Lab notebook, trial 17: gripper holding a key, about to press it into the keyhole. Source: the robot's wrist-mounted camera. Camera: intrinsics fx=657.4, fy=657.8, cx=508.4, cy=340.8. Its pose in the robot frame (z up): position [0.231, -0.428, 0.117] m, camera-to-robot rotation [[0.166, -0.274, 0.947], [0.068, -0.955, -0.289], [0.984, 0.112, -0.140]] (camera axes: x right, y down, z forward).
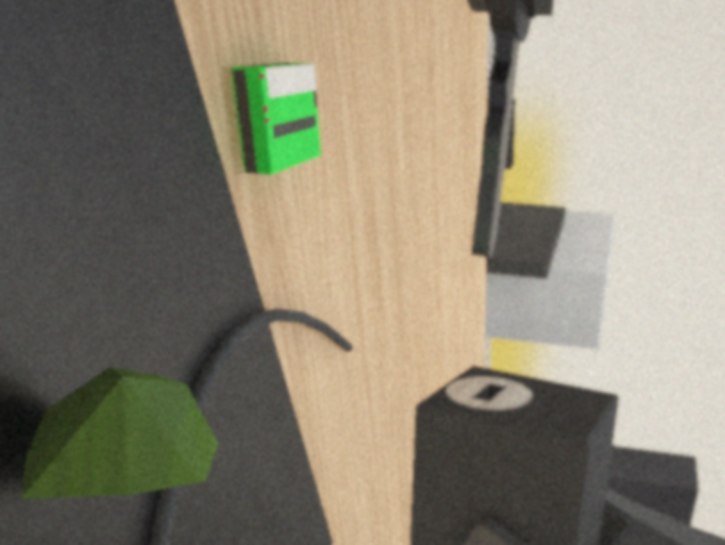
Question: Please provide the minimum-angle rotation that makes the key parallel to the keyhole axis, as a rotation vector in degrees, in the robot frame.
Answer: [-2, 0, 3]
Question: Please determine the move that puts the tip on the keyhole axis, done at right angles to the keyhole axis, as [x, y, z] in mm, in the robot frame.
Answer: [-2.5, 0.0, 3.2]
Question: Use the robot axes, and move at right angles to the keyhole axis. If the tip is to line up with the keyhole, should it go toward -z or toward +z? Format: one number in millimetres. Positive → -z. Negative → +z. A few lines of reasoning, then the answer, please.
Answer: Move to the right ≈ 2.7 mm, along [0.18, -0.01, 0.98]
Move away from the viewer ≈ -3.1 mm, along [0.98, 0.00, -0.18]
z: 2.7 × 0.98 + -3.1 × -0.18 = 3.2 mm
Final answer: -3.2
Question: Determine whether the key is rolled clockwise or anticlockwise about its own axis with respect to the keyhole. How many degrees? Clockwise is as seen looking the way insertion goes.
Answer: 12° anticlockwise
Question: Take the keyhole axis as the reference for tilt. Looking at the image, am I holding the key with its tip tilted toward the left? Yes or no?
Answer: Yes
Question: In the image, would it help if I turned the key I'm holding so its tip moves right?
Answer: Yes
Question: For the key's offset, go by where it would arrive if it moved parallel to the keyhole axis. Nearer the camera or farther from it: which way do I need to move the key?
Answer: Nearer the camera.
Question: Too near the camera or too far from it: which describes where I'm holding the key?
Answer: Too far from it.
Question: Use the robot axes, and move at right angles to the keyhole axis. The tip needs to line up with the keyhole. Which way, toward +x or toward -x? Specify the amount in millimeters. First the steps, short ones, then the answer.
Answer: Move to the right ≈ 2.7 mm, along [0.18, -0.01, 0.98]
Move away from the viewer ≈ -3.1 mm, along [0.98, 0.00, -0.18]
x: 2.7 × 0.18 + -3.1 × 0.98 = -2.6 mm
Final answer: 2.6 mm -x
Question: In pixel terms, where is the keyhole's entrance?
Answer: (489, 392)
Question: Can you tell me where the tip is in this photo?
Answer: (481, 255)
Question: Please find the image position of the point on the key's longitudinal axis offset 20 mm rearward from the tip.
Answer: (498, 113)
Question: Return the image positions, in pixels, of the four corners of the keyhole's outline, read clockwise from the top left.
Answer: (470, 398), (489, 383), (507, 386), (489, 402)
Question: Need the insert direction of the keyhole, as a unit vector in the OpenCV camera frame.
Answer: [-0.08, 0.95, 0.29]
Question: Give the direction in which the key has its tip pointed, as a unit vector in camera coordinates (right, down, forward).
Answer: [-0.13, 0.96, 0.25]
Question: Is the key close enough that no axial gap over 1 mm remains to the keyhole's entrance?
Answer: No
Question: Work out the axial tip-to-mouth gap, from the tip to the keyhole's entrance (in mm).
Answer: 20.2
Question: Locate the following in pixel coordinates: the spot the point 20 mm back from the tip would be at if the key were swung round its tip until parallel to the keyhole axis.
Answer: (491, 111)
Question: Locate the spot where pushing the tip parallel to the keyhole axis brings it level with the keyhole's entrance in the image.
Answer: (472, 384)
